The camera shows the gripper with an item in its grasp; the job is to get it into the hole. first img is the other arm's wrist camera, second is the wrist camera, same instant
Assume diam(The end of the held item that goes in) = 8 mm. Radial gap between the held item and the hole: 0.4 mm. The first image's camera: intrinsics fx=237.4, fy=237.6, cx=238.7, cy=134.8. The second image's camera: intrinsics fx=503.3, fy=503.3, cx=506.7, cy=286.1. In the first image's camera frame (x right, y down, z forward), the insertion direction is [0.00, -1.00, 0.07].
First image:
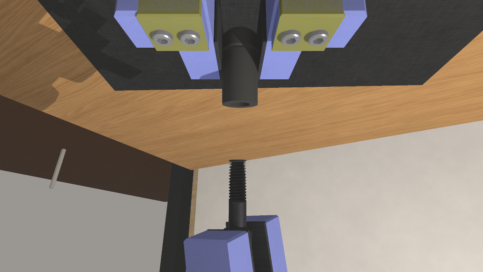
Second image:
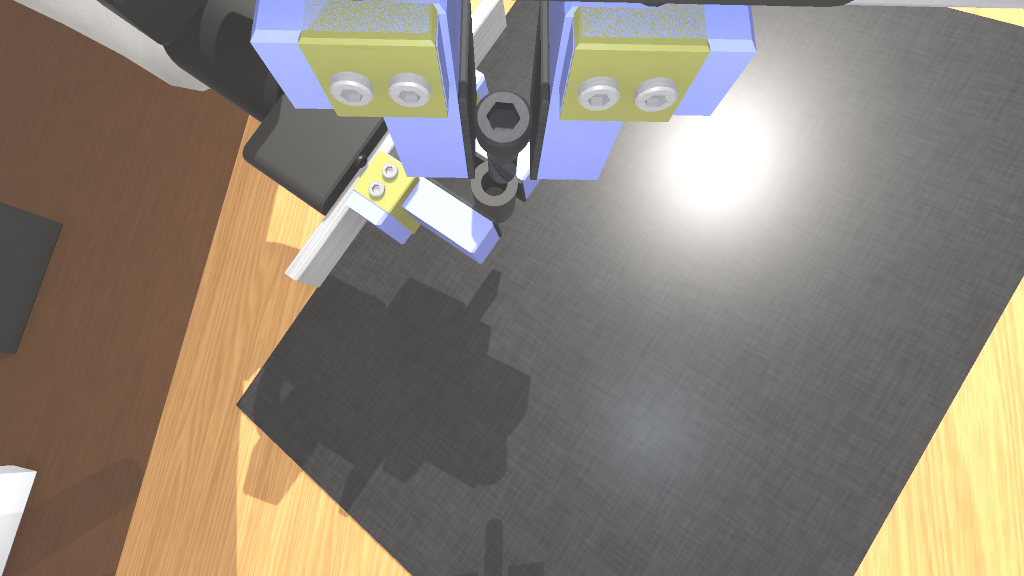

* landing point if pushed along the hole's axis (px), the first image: [237, 106]
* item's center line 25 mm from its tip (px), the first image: [237, 217]
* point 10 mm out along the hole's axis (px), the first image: [240, 127]

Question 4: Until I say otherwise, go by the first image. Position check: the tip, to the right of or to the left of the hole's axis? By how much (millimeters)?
left, 1.1 mm
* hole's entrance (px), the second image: [494, 182]
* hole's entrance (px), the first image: [240, 104]
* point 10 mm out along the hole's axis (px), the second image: [494, 174]
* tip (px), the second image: [502, 170]
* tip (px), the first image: [237, 159]

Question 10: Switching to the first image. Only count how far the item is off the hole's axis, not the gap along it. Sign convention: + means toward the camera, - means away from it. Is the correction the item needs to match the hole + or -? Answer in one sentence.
The correction is +.

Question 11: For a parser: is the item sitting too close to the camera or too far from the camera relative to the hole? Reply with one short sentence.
It is too far from the camera.
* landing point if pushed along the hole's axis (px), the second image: [501, 191]
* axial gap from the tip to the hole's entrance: 24.1 mm
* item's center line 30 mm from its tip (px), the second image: [503, 130]

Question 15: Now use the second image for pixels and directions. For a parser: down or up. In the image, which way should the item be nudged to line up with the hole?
up
